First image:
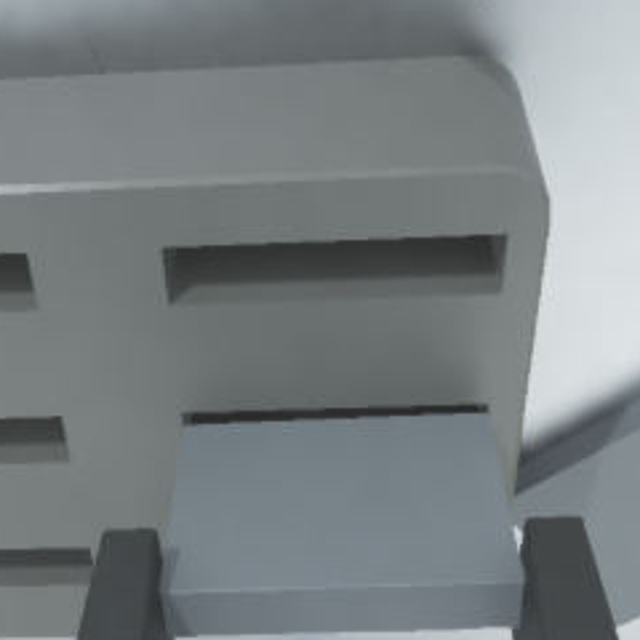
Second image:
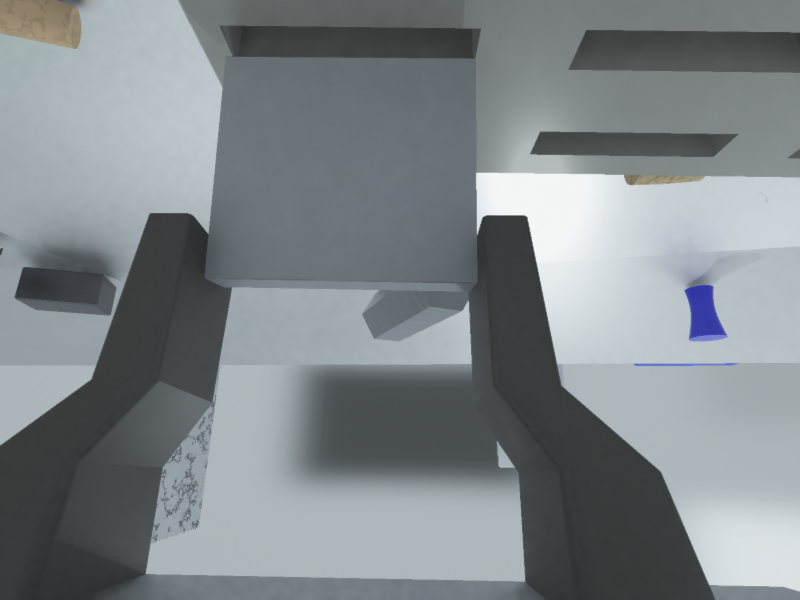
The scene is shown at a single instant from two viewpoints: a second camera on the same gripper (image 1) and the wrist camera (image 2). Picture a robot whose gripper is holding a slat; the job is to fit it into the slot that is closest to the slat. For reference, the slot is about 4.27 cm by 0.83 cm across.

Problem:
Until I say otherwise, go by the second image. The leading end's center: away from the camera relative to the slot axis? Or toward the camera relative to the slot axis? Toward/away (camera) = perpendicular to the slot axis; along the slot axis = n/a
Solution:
Away

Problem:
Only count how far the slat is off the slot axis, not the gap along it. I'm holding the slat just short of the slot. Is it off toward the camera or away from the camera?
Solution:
It's off away from the camera.

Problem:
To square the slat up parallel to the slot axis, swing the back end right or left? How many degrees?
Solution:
Left, 1 degree

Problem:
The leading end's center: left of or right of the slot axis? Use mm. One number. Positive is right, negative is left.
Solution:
0

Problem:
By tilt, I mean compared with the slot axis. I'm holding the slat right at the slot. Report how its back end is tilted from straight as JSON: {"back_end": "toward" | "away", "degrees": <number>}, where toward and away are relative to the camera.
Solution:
{"back_end": "away", "degrees": 7}

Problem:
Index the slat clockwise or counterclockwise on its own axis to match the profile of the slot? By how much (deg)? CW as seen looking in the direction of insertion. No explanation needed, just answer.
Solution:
Clockwise, 1 degree
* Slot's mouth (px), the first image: (334, 432)
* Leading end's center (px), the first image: (334, 440)
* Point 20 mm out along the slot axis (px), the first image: (336, 527)
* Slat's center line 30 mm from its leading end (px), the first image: (339, 570)
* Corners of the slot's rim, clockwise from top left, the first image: (181, 412), (489, 403), (484, 451), (187, 459)
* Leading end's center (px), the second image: (352, 70)
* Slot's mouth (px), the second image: (352, 48)
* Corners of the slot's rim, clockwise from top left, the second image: (219, 25), (481, 28), (473, 68), (236, 65)
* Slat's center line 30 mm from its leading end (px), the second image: (345, 238)
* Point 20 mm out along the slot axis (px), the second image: (346, 148)
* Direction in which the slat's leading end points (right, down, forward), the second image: [0.02, -0.99, 0.17]
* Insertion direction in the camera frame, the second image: [0.02, -0.96, 0.29]
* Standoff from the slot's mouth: 4 mm
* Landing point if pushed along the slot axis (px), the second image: (353, 54)
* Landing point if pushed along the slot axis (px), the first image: (334, 424)
